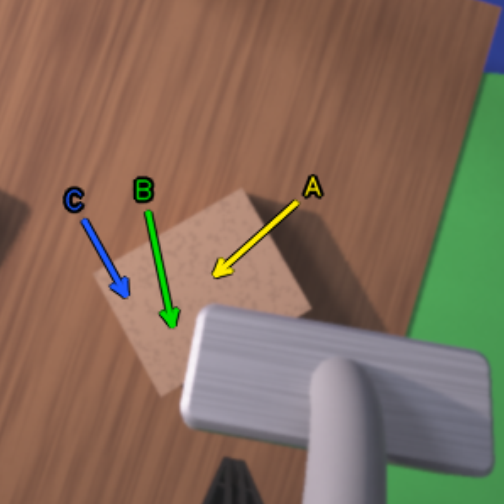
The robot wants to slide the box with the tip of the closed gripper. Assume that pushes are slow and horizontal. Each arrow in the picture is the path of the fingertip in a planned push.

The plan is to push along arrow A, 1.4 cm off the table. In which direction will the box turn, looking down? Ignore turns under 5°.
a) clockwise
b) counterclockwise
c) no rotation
c
